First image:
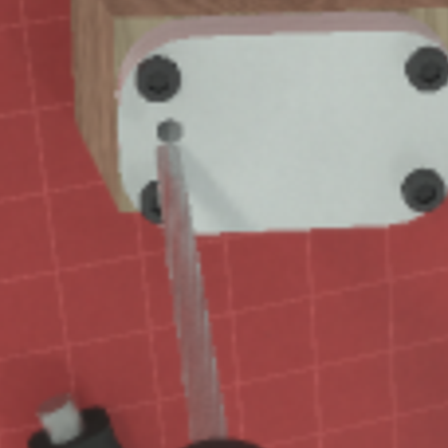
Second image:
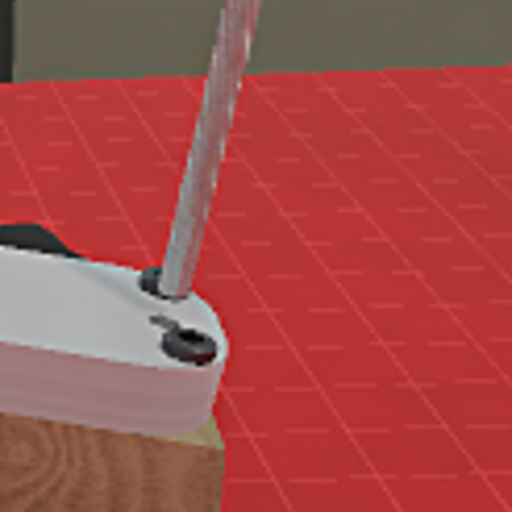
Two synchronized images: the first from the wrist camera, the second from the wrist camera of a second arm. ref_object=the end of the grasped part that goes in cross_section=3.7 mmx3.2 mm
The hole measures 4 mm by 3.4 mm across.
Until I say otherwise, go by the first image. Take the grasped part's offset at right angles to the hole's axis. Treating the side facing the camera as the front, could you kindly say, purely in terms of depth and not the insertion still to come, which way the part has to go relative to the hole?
Toward the front

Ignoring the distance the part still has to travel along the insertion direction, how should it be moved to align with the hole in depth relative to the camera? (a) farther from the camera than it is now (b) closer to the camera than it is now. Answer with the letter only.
b

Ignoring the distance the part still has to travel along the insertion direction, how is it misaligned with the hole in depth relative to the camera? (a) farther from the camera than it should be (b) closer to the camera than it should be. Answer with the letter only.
a

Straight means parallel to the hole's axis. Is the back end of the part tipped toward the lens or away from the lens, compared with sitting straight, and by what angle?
Away from the lens, 3.4°
